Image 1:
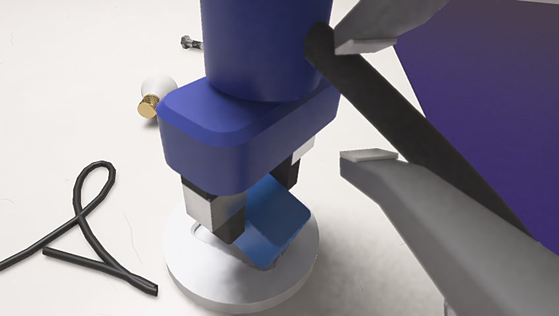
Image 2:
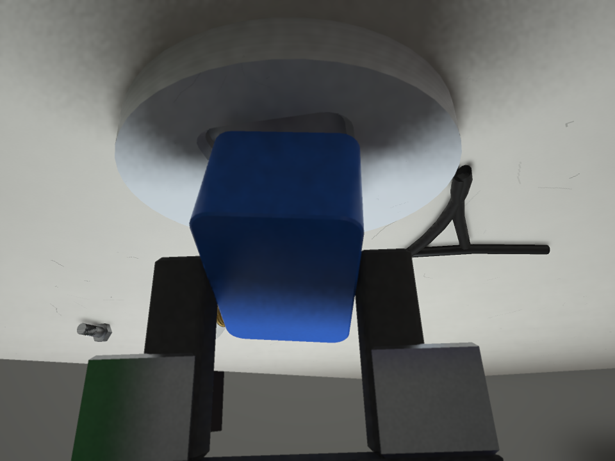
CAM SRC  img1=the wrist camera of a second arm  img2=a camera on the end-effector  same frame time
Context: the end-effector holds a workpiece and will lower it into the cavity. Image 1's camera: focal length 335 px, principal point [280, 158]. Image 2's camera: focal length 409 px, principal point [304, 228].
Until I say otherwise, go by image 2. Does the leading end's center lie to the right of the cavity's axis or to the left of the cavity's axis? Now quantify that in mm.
left, 0.7 mm
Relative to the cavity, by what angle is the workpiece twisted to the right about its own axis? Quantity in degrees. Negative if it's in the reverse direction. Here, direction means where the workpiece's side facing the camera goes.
9
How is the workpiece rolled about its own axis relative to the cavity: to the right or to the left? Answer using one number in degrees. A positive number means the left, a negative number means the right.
-9
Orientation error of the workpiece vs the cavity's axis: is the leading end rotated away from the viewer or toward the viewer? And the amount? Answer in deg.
away, 17°
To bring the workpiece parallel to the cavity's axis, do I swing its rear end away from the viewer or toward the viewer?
away
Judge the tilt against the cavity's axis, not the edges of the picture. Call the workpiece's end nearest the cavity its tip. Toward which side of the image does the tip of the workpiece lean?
Right
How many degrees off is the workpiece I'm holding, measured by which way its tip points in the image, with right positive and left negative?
5°
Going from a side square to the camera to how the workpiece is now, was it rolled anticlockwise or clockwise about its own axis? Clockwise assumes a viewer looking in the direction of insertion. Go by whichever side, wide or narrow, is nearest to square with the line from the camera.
anticlockwise
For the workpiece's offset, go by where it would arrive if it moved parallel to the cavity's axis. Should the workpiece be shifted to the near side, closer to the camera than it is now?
No
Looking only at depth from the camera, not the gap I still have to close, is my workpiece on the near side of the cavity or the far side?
It's on the near side.
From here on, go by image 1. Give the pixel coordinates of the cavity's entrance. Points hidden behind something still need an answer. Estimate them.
[243, 230]
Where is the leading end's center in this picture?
[247, 221]
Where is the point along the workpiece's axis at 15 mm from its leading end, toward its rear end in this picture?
[254, 207]
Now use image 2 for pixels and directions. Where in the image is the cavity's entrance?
[292, 182]
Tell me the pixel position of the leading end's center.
[290, 211]
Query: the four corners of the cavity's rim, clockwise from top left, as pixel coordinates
[197, 135], [343, 114], [357, 214], [260, 224]
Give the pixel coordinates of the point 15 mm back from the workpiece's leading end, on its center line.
[286, 253]
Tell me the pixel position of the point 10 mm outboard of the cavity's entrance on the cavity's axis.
[293, 211]
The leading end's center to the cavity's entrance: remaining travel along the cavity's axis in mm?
11.4 mm
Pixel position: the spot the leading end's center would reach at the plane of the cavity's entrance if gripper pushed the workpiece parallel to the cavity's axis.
[290, 177]
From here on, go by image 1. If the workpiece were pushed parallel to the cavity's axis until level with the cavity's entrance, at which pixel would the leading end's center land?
[247, 232]
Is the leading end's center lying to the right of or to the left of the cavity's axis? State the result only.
right
